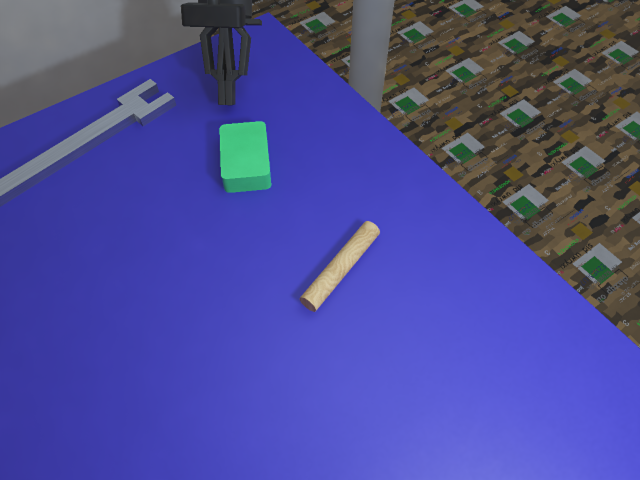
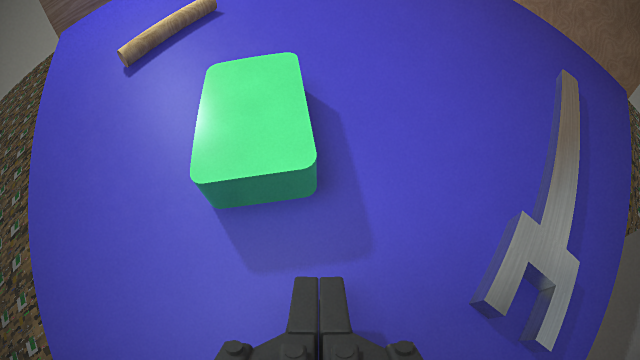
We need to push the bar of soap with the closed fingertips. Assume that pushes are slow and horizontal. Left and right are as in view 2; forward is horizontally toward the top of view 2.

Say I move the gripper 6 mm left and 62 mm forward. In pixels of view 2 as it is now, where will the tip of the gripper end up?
(306, 169)

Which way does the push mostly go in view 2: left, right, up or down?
up

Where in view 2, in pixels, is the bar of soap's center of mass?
(254, 120)

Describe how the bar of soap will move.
It slides, and turns counterclockwise by about 10° (seen from above).
